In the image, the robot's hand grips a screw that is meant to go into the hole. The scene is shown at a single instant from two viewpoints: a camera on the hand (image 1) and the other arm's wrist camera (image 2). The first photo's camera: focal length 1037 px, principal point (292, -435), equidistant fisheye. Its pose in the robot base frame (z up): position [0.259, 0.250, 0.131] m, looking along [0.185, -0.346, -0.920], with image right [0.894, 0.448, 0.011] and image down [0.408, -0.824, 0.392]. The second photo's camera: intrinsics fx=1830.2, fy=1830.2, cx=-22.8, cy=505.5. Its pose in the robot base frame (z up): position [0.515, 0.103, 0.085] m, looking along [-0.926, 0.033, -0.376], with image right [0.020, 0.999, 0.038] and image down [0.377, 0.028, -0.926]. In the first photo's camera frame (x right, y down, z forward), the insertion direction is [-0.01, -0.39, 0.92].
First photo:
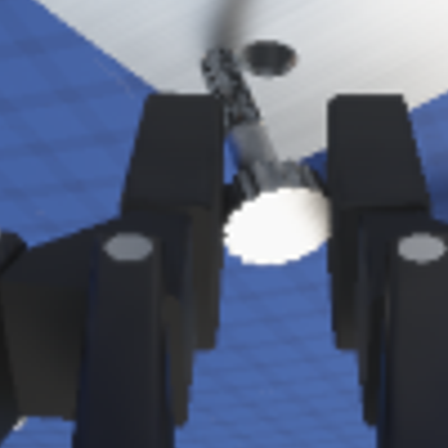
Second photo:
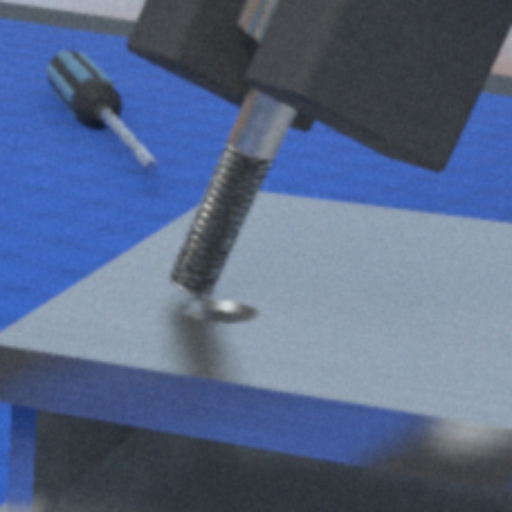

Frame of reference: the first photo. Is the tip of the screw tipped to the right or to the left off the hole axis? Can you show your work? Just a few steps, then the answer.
Tip at (218, 61)
30 mm back along its center line: (269, 196)
If it were straight, that would be at (209, 229)
The difference has a component of 58.8 px to the right
At about 7.81 px/mm, that's 58.8 / 7.81 = 7.5 mm
Its back end leans asin(7.5 / 30) = 14° that way, so its tip points to the left
=> left
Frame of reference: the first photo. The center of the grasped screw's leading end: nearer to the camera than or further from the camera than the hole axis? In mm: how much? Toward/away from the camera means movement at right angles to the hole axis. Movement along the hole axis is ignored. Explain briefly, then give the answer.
The first photo: tip at (218, 61), hole at (267, 59)
The second photo: tip at (189, 286), hole at (220, 311)
Let g be the gap along the axis, d the offset away from the first photo's camera, and s the offset to the right in the first photo
s ≈ -7.4 mm
In the first photo it looks 0.5 mm out along the axis: 0.77 g + 0.64 d + 0.02 s = 0.5
In the second photo it looks 2.7 mm out along the axis: 0.96 g - 0.15 d - 0.22 s = 2.7
Solving: g = 1.1 mm, d = -0.3 mm
=> nearer, 0.3 mm
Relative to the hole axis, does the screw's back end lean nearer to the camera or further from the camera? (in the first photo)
nearer
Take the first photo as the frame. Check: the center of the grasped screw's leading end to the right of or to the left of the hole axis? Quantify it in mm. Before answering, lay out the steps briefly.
Tip at (218, 61), hole at (267, 59)
Gap along the axis ≈ 1.0 mm
Pushed straight in, it lands at (218, 56)
Its miss has a component of 49.1 px to the left
Scale that way ≈ 6.64 px/mm
Offset = 49.1 / 6.64 = 7.4 mm
=> left, 7.4 mm
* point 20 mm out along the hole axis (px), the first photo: (267, 165)
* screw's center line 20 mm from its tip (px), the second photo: (258, 131)
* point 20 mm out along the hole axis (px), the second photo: (236, 136)
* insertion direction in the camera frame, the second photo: [-0.04, 0.93, 0.38]
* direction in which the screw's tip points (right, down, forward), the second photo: [-0.33, 0.81, 0.48]
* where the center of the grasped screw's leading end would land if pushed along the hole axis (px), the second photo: (188, 294)
